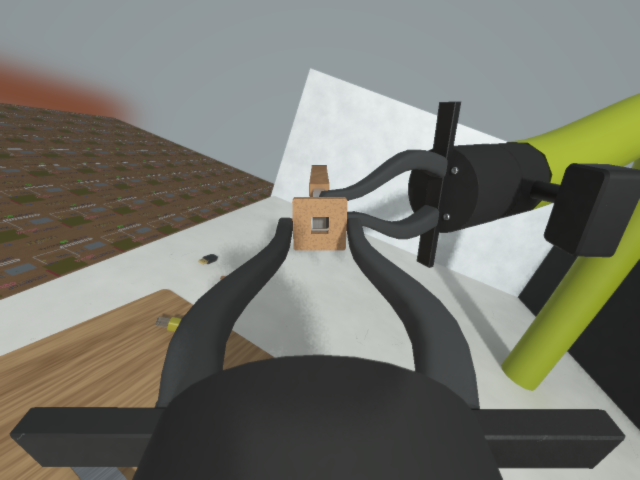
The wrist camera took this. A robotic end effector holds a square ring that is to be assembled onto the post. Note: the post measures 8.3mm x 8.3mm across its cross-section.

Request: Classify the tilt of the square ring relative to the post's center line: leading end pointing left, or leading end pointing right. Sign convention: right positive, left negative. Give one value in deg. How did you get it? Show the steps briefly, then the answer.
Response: Leading end at [319, 222]
10 mm back along its center line: [319, 228]
If it were straight, that would be at [319, 229]
The difference has a component of 0.2 px right
At about 2.08 px/mm, that's 0.2 / 2.08 = 0.1 mm
Its tail end leans asin(0.1 / 10) = 1° that way, so its leading end points left
So: -1

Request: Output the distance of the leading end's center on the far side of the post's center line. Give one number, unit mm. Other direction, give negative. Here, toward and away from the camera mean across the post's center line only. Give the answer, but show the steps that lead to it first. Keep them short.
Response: Leading end at [319, 222], post at [319, 221]
Gap along the axis ≈ 5.6 mm
Pushed straight on, it lands at [319, 218]
Its miss has a component of 3.1 px closer to the camera
Scale that way ≈ 1.79 px/mm
Offset = 3.1 / 1.79 = 1.7 mm
So: -1.7
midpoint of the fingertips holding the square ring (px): [319, 223]
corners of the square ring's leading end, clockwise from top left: [292, 196], [346, 196], [344, 246], [294, 246]
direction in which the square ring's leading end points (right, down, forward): [-0.01, -0.35, 0.94]
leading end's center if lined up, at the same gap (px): [319, 225]
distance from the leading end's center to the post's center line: 1.7 mm
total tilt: 3°
